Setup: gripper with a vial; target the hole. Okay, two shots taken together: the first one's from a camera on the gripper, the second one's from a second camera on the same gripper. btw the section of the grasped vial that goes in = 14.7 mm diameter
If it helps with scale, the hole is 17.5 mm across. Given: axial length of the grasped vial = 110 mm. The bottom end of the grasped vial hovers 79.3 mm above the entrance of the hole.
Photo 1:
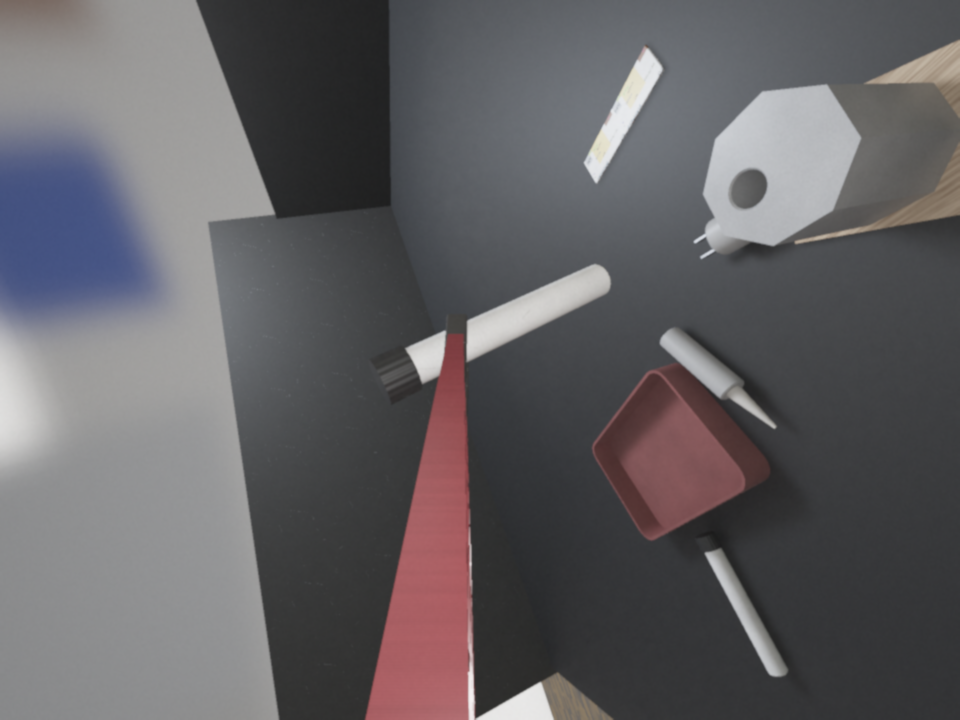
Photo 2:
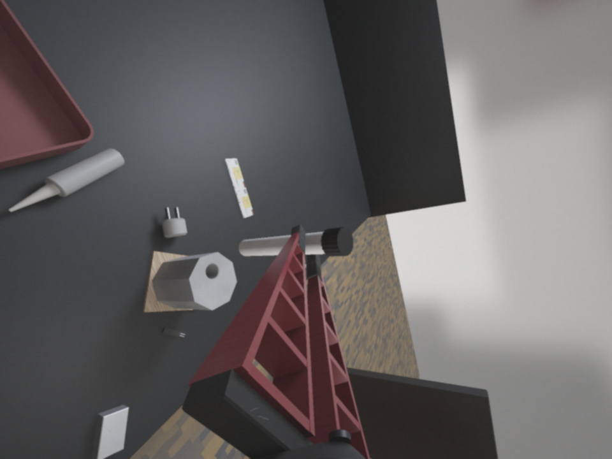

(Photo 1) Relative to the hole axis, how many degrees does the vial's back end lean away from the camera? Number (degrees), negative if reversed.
-6
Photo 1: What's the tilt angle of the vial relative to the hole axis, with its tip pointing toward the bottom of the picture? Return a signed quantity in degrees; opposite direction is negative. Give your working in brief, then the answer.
Tip at (599, 279)
50 mm back along its center line: (512, 319)
If it were straight, that would be at (502, 299)
The difference has a component of 20.6 px toward the bottom of the picture
At about 2.38 px/mm, that's 20.6 / 2.38 = 8.7 mm
Its back end leans asin(8.7 / 50) = 10° that way, so its tip points toward the top of the picture
=> -10
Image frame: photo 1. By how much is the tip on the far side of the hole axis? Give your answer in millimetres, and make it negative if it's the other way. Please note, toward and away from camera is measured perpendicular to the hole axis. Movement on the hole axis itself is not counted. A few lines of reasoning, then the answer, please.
Photo 1: tip at (599, 279), hole at (747, 189)
Photo 2: tip at (245, 247), hole at (212, 271)
Let g be the gap along the axis, d the offset away from photo 1's camera, and s the offset downward in photo 1
s ≈ 28.8 mm
In photo 1 it looks 54.3 mm out along the axis: 0.58 g + 0.81 d - 0.08 s = 54.3
In photo 2 it looks -19.2 mm across the axis (down is positive): -0.98 d - 0.21 s = -19.2
Solving: g = 78.9 mm, d = 13.4 mm
=> 13.4
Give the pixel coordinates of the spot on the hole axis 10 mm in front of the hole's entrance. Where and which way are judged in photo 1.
(732, 191)
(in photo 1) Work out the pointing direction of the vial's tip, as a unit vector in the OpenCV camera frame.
[0.84, -0.41, 0.36]
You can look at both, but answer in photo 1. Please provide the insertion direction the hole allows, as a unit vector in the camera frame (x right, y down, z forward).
[0.92, -0.24, 0.31]
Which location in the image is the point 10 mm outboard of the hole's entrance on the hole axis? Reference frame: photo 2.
(218, 270)
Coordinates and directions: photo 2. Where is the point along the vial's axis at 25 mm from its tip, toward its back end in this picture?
(261, 246)
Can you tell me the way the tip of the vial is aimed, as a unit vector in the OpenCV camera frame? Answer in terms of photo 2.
[-0.74, 0.09, 0.67]
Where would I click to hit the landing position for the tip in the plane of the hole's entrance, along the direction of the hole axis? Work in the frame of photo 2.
(192, 255)
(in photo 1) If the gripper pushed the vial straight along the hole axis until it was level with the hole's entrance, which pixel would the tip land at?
(722, 253)
